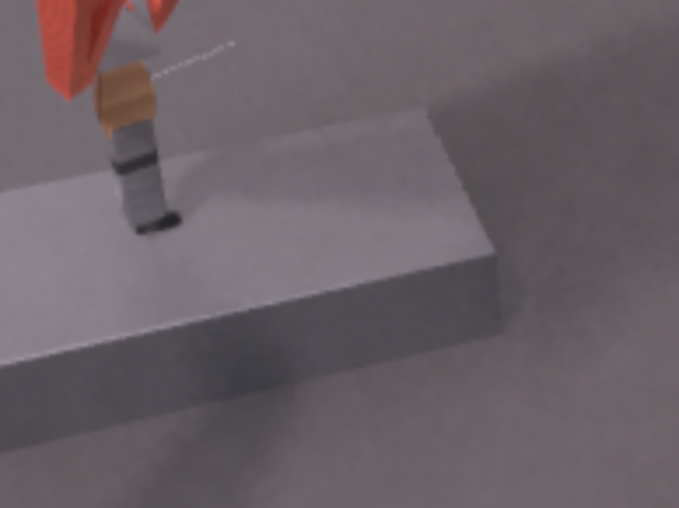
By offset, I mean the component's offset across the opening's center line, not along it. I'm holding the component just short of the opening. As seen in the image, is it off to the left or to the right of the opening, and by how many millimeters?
To the left, 1.8 mm

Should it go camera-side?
No.

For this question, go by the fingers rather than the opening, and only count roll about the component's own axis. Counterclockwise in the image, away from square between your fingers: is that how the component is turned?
No

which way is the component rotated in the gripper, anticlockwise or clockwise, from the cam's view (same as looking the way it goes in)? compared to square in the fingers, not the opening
clockwise

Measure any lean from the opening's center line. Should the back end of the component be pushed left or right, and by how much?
Left, 2.6°
